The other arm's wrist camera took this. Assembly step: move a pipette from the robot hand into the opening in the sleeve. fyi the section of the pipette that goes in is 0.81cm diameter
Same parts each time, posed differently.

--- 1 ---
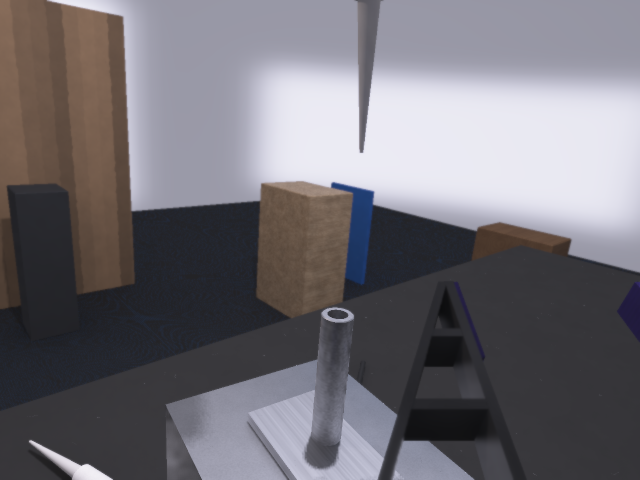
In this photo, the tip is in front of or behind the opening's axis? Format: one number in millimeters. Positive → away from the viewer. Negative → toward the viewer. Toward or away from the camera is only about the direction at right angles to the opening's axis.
+3

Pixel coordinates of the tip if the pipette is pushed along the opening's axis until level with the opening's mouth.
[345, 312]

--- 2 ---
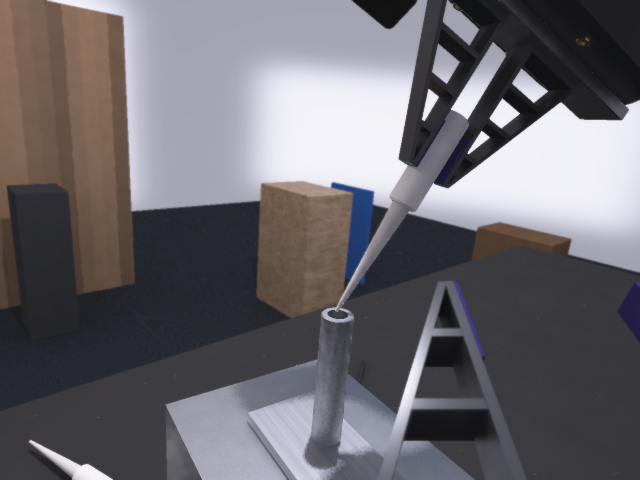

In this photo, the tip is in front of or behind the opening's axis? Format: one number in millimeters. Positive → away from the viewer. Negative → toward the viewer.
+2

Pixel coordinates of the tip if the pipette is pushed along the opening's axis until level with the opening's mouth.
[336, 312]

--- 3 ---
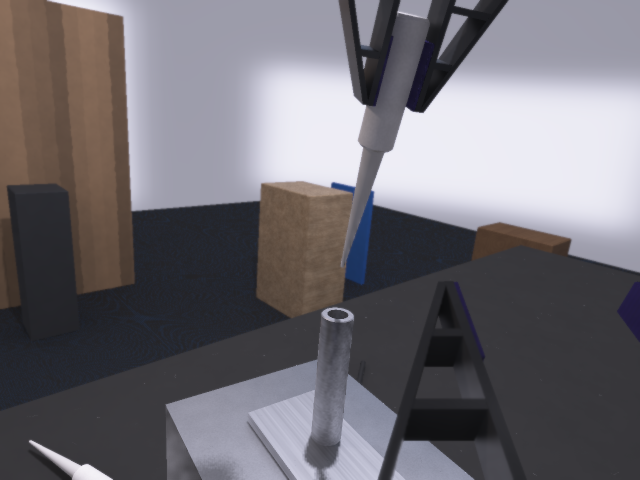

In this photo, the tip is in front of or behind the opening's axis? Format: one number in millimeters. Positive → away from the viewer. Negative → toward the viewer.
+2

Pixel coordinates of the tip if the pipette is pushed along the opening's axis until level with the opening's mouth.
[337, 312]

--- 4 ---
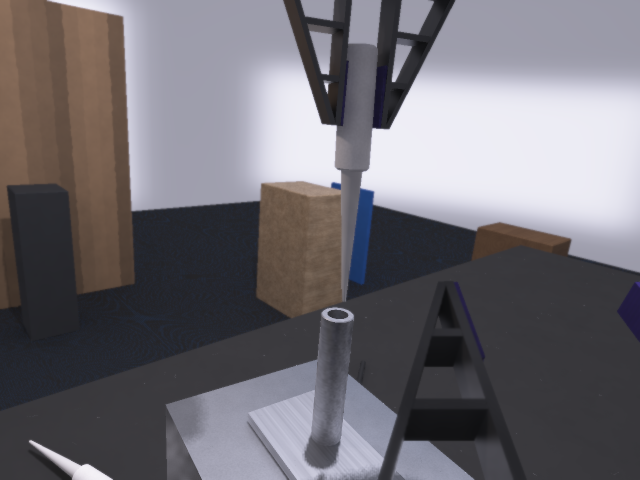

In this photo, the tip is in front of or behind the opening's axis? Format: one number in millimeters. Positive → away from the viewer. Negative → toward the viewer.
-7

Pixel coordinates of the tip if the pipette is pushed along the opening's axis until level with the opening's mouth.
[341, 322]

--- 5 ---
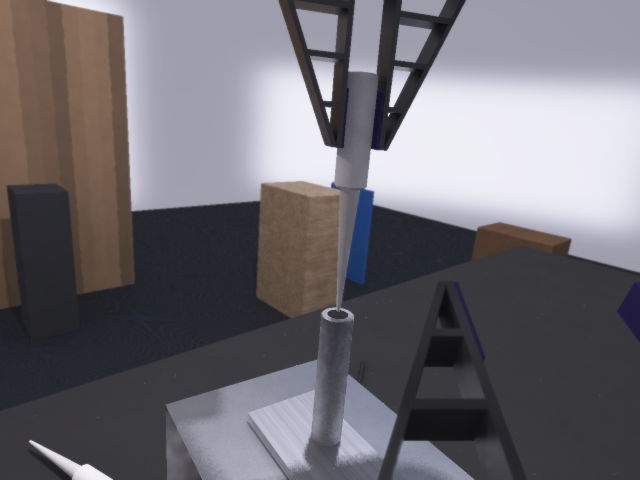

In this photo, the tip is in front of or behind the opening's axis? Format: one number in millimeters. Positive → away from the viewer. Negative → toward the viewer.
0

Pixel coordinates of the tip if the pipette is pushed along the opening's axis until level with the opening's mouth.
[337, 314]

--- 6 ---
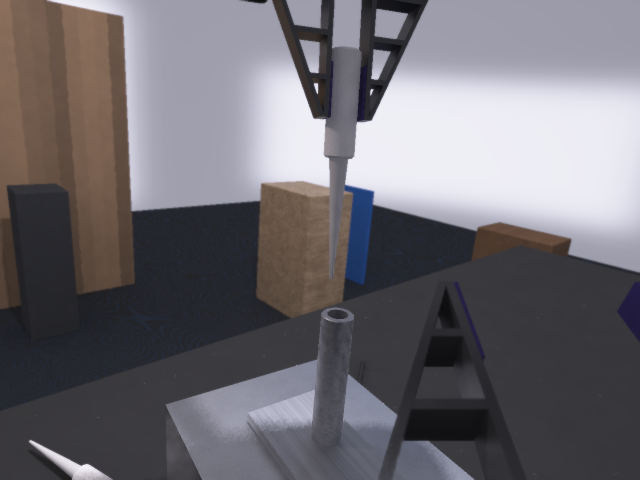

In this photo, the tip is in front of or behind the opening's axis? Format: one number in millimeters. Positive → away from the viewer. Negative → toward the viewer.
+11

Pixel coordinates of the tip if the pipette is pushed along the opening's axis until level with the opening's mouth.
[329, 302]

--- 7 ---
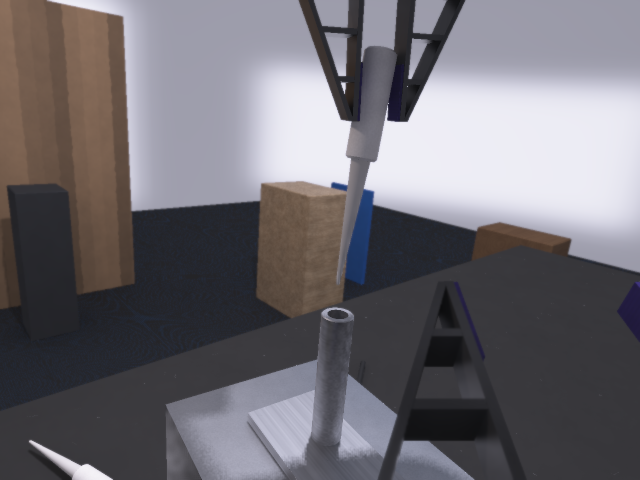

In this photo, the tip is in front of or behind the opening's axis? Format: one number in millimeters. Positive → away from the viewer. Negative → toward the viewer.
+3

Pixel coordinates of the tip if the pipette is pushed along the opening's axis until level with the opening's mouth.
[335, 310]

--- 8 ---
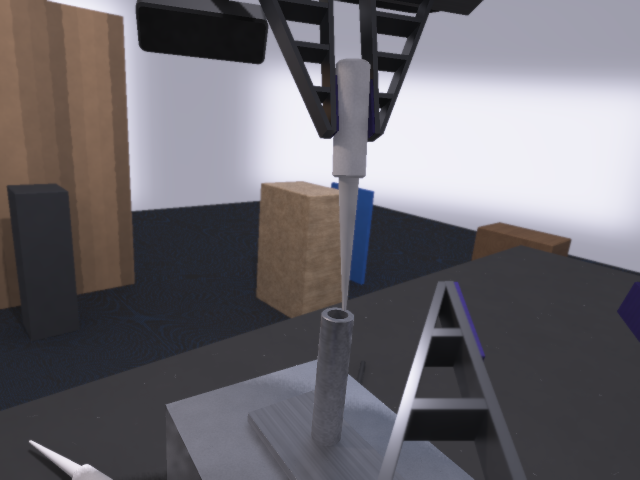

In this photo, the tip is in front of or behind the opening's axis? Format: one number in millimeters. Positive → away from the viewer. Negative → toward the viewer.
-9

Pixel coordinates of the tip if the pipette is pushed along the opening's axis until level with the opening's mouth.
[342, 324]
